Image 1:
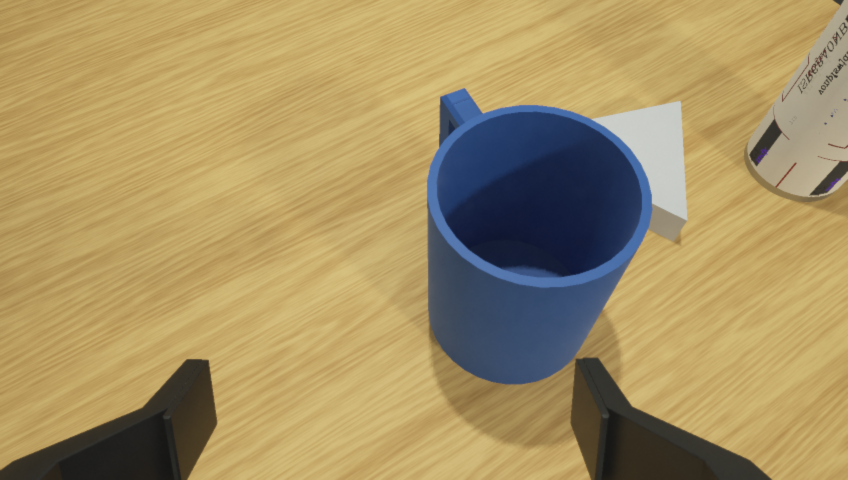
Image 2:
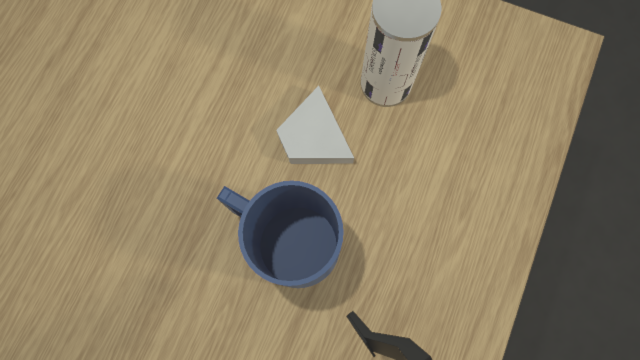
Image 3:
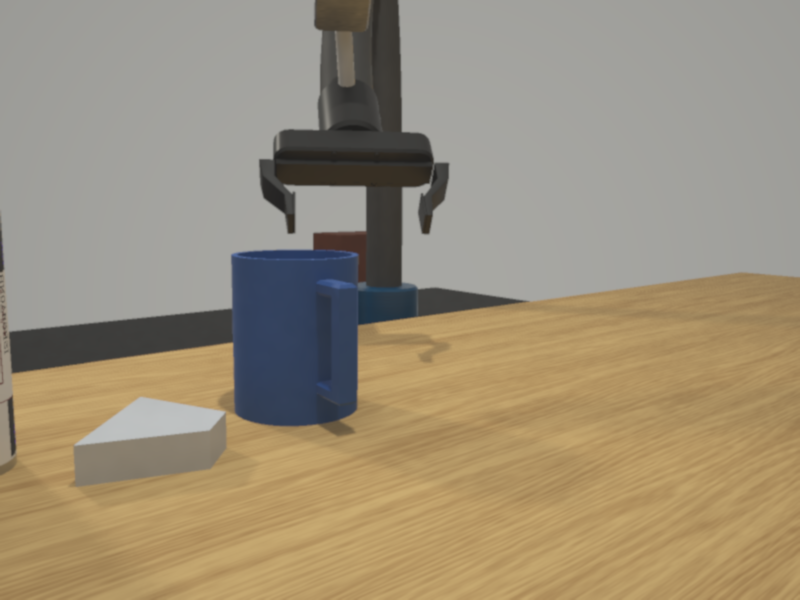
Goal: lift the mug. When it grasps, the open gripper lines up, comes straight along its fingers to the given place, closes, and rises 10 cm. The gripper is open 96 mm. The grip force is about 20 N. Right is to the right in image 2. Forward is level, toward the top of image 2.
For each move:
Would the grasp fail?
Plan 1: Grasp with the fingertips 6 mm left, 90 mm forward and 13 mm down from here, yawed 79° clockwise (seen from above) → No.
